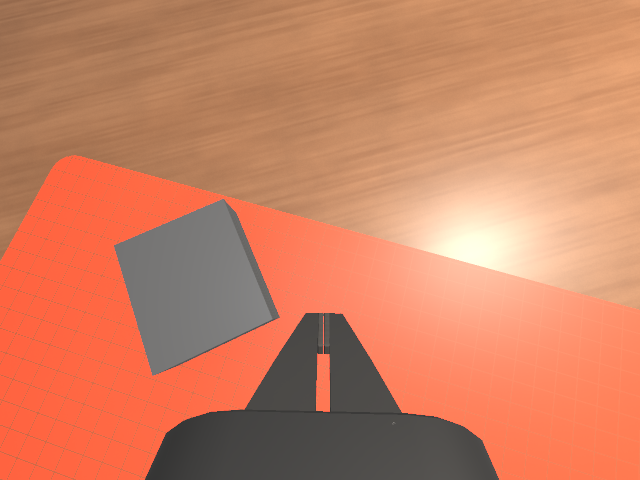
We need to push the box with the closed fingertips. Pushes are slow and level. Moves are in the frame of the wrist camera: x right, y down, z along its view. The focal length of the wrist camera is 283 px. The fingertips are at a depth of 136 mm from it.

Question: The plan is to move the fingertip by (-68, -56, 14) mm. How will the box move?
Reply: It slides, and turns counterclockwise by about 50° (seen from above).

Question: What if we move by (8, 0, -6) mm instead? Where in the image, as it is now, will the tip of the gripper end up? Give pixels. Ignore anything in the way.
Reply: (342, 319)

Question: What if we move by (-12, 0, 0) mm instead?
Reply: (299, 316)

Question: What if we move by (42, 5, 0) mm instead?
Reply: (410, 327)

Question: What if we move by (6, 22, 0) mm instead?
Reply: (336, 362)

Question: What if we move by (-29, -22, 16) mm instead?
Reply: (269, 267)

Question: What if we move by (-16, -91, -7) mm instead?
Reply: (288, 122)
